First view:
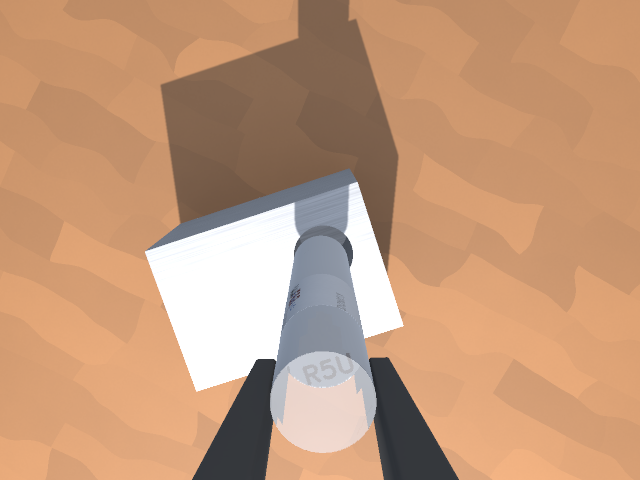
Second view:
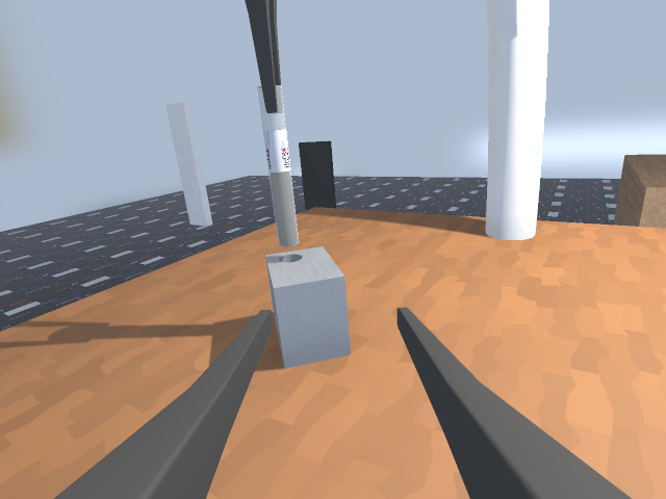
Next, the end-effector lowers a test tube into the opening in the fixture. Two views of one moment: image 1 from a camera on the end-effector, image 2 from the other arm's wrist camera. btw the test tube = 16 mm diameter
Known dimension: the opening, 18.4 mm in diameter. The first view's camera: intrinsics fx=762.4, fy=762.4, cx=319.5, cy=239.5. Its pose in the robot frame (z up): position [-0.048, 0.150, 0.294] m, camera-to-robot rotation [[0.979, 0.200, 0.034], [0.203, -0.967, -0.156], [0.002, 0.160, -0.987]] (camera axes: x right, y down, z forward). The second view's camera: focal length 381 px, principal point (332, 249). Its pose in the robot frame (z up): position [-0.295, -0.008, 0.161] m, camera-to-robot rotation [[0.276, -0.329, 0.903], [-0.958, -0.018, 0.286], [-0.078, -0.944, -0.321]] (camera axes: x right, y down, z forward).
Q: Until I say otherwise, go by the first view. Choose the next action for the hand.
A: It's lined up and straight, so slide it straight in.
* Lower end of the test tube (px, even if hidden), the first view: (320, 261)
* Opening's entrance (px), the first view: (323, 254)
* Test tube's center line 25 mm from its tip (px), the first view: (321, 279)
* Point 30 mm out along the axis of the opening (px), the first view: (324, 274)
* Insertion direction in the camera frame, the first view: [0.00, -0.16, 0.99]
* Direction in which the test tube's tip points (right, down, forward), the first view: [0.00, -0.16, 0.99]
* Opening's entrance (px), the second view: (290, 258)
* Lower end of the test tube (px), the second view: (288, 245)
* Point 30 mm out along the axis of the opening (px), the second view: (286, 221)
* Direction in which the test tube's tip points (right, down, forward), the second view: [0.08, 0.94, 0.32]
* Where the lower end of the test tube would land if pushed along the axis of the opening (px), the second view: (290, 258)
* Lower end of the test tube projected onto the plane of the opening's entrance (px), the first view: (320, 254)
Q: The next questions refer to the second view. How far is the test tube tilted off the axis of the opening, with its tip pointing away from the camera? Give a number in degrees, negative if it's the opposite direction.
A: 0
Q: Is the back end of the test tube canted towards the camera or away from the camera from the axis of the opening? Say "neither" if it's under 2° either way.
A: neither
